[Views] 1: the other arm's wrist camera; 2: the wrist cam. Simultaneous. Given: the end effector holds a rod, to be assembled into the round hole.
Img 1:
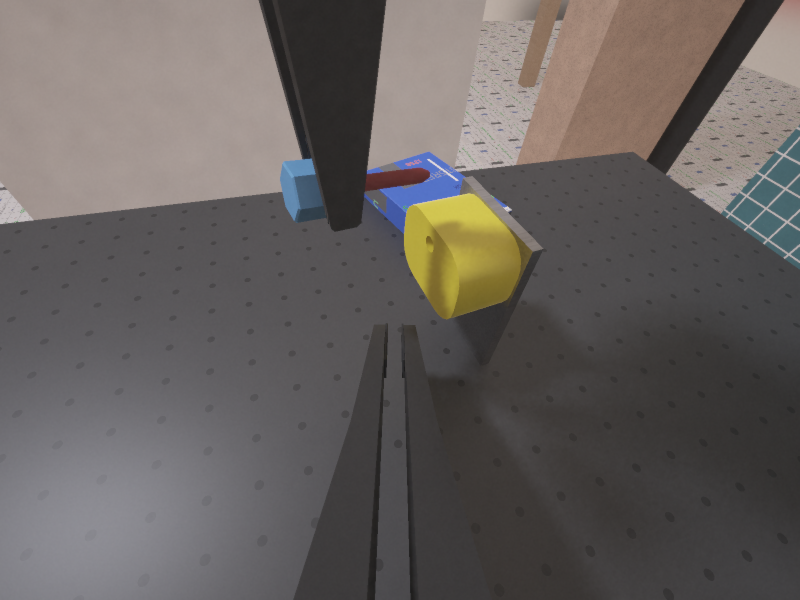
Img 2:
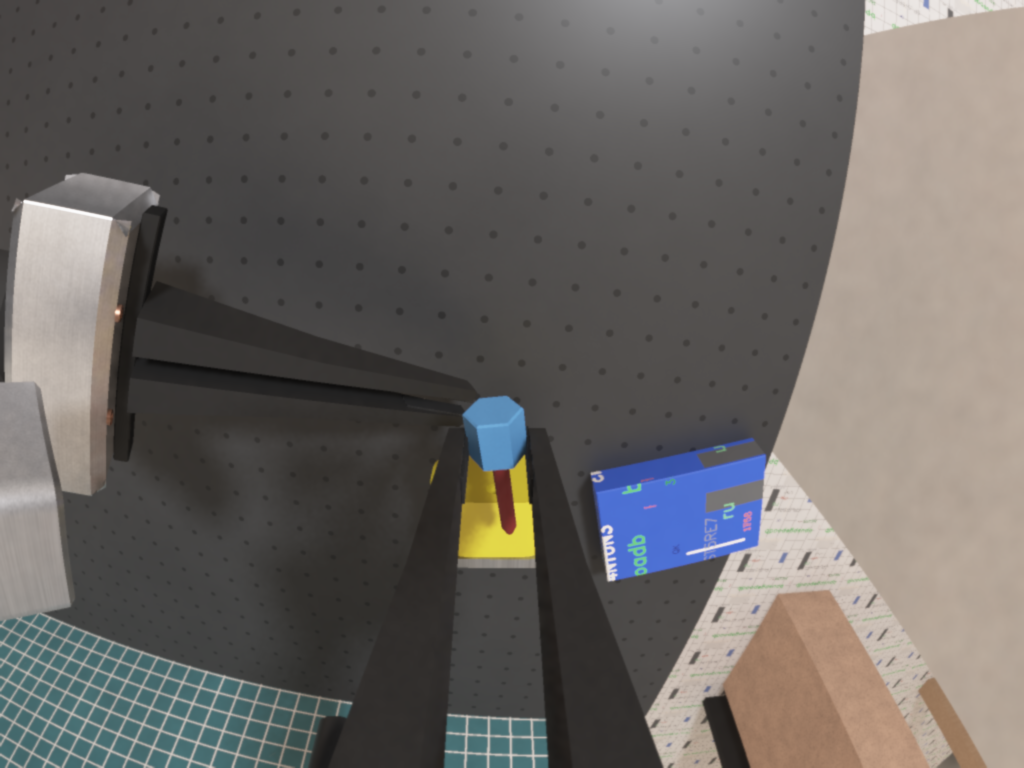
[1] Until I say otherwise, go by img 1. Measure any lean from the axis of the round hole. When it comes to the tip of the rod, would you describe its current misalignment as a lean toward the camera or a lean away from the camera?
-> Away

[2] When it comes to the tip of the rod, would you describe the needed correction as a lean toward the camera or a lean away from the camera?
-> Toward

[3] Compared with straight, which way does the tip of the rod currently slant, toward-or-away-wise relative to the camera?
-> Away from the camera

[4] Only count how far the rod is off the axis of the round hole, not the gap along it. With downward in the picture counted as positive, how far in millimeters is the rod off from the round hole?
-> -23 mm

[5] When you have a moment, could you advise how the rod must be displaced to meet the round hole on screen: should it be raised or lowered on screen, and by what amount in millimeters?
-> Lowered, 23 mm

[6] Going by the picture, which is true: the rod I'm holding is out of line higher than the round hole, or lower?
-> higher

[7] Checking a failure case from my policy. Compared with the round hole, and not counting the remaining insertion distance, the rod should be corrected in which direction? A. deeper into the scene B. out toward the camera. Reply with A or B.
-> A
